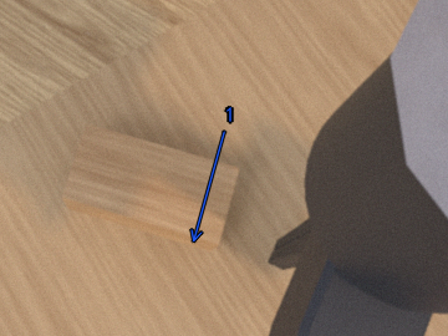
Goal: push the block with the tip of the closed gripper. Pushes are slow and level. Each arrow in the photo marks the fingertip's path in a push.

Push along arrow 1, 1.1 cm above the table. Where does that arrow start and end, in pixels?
From [224, 131] to [193, 240]

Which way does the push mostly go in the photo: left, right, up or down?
down

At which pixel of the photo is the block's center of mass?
[149, 189]

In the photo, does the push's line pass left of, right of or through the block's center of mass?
Right of it

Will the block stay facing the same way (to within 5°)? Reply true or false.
false
